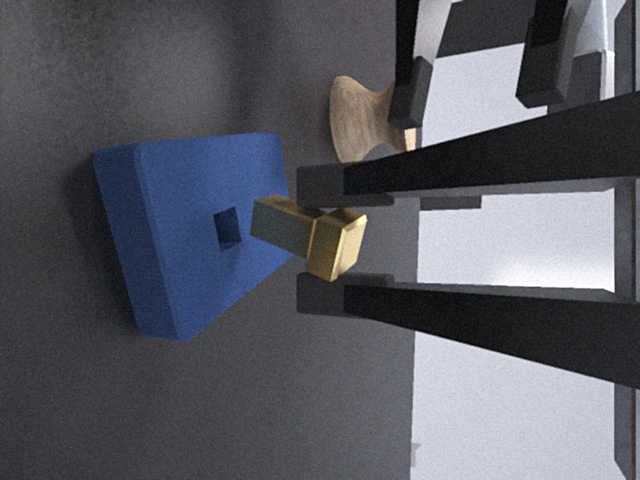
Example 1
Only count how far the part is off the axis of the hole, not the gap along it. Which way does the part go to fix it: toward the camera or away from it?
Toward the camera, 6 mm.

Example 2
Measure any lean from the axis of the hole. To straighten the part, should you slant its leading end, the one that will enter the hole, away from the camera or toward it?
toward

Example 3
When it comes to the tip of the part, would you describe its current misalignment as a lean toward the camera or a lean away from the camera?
Away

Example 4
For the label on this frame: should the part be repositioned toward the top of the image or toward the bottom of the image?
Bottom

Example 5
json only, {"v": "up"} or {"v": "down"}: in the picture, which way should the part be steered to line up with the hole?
{"v": "down"}

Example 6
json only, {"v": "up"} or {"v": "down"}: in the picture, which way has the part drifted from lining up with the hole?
{"v": "up"}

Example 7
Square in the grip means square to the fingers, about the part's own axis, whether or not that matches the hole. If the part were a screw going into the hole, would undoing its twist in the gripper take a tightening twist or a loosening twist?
It would take a tightening twist of 16.8 degrees.

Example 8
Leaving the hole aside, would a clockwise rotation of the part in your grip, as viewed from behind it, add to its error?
No

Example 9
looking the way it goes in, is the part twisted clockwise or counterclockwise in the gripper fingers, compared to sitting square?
counterclockwise

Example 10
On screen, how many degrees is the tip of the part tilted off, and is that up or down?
20.4°, up
